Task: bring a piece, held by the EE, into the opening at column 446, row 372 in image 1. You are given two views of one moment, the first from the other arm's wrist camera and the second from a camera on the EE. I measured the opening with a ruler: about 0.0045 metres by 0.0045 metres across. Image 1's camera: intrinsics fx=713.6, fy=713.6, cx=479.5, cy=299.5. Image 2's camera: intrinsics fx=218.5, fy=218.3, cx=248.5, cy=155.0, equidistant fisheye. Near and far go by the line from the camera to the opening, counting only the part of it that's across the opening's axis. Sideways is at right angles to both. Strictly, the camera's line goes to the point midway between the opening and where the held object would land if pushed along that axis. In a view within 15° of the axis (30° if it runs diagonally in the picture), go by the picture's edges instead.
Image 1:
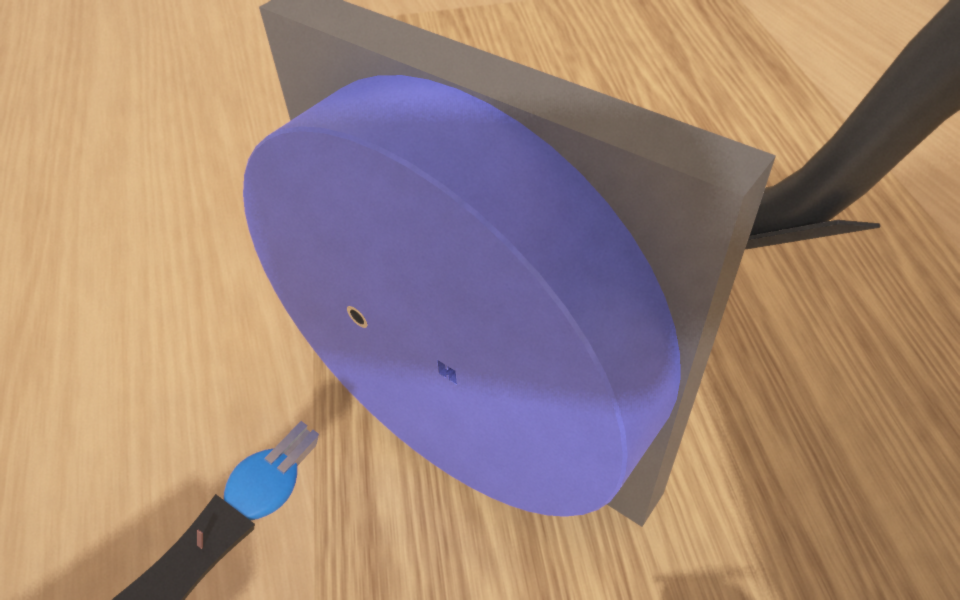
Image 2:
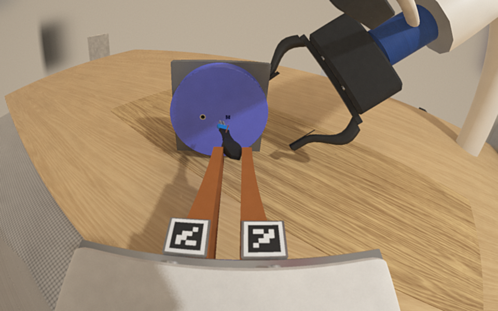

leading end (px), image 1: (309, 432)
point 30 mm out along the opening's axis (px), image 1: (335, 488)
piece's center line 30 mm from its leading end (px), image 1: (170, 580)
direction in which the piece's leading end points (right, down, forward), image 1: [0.49, -0.57, 0.66]
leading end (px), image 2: (220, 122)
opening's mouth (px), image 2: (227, 117)
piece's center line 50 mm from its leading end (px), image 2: (231, 149)
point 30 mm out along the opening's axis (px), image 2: (228, 132)
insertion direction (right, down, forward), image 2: [-0.10, -0.58, 0.81]
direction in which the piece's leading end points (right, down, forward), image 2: [-0.25, -0.46, 0.85]
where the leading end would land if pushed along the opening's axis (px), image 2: (221, 109)
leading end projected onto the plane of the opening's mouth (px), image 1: (416, 330)
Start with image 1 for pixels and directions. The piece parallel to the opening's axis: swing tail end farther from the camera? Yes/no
yes
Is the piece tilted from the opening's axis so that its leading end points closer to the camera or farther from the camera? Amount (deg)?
farther, 11 degrees
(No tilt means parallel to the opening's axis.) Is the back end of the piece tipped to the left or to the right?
right
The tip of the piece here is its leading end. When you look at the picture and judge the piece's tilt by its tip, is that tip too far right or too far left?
The tip is too far left.
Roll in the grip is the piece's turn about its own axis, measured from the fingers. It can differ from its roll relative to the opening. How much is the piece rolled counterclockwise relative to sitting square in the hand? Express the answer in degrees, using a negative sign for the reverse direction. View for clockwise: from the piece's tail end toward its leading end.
-19
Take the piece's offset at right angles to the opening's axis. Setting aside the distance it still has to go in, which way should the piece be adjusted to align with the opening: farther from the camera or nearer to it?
Farther
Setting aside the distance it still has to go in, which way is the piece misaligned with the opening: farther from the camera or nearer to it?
Nearer
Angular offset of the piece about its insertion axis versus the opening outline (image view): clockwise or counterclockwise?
clockwise
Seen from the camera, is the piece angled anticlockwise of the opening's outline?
No
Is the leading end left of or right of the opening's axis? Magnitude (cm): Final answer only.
left, 0.98 cm
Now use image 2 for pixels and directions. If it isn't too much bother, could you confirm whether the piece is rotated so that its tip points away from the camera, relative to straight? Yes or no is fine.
Yes
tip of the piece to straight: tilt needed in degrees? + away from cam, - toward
-7°
